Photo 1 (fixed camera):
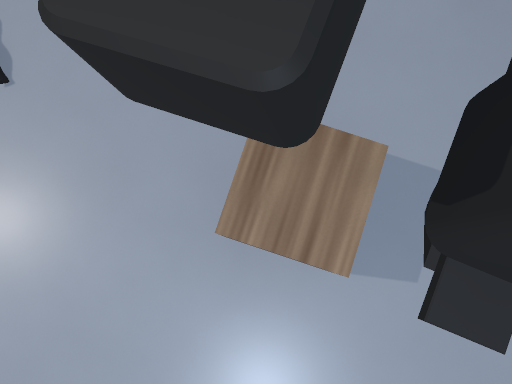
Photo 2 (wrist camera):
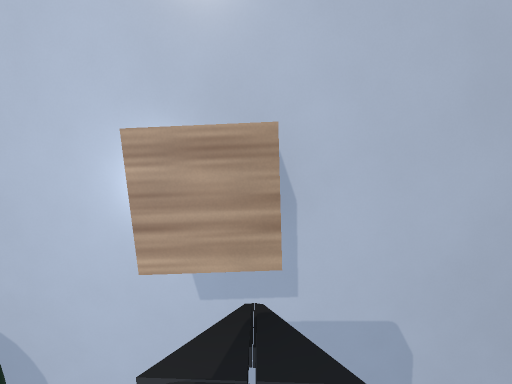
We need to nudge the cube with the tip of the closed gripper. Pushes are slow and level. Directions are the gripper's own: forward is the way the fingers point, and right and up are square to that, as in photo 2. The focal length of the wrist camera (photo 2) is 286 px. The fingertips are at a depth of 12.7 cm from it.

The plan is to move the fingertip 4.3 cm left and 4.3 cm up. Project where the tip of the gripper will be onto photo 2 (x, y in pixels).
(153, 214)

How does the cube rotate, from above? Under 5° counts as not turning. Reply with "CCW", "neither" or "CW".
CW

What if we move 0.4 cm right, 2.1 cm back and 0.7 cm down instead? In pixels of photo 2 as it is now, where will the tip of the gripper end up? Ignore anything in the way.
(262, 361)

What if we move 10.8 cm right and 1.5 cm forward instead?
(473, 299)

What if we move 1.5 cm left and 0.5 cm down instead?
(221, 320)

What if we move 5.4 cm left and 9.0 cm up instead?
(119, 96)
